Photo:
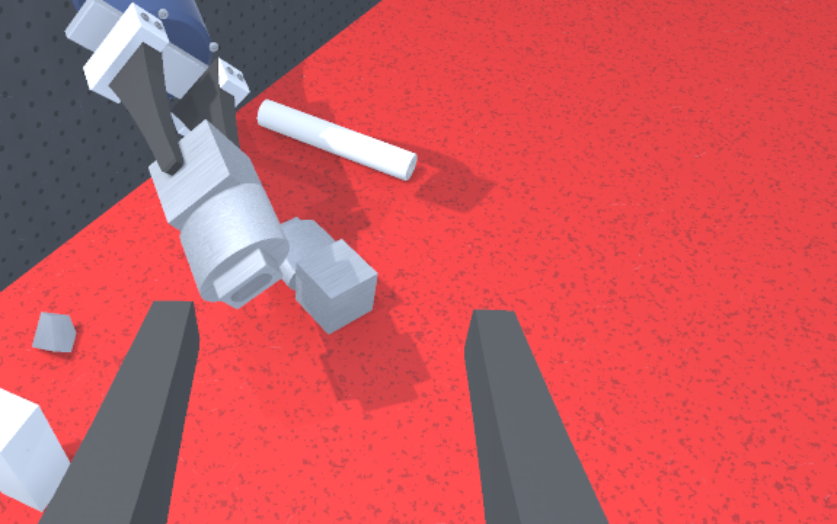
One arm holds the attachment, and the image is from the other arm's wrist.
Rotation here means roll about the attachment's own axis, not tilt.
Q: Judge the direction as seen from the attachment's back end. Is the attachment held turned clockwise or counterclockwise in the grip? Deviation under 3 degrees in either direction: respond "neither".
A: counterclockwise
